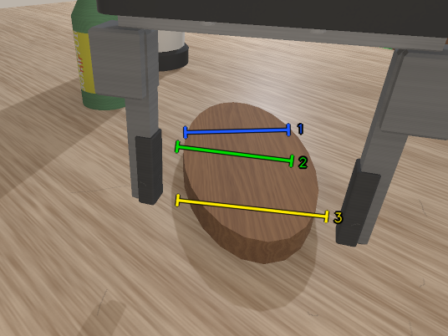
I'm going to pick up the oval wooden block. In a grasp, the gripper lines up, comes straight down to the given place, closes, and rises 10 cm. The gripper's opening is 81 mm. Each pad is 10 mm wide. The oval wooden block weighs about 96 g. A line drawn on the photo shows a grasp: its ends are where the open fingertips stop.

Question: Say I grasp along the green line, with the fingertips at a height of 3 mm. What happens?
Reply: A finger hits the oval wooden block on the way in.
